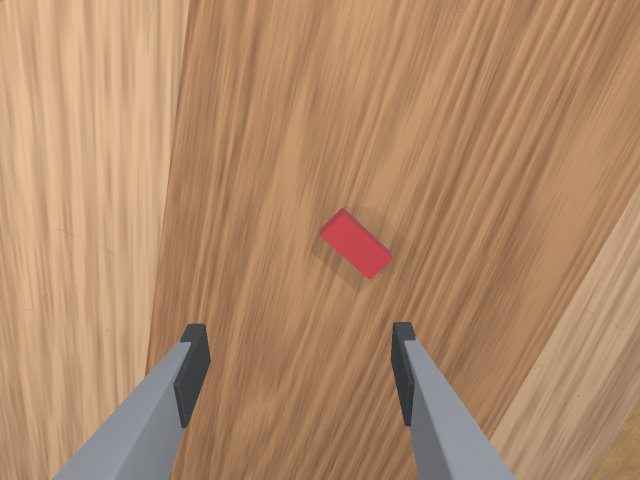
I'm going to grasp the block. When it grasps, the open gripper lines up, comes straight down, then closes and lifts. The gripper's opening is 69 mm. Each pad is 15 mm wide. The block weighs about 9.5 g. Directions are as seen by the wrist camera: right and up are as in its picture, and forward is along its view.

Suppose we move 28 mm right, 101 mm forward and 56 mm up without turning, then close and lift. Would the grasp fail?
Yes.

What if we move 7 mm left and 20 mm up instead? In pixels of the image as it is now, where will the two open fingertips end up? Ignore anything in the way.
(191, 291) and (374, 289)

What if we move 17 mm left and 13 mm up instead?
(164, 308) and (346, 307)

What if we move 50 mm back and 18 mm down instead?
(159, 455) and (423, 453)

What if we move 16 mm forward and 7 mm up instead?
(218, 318) and (385, 316)
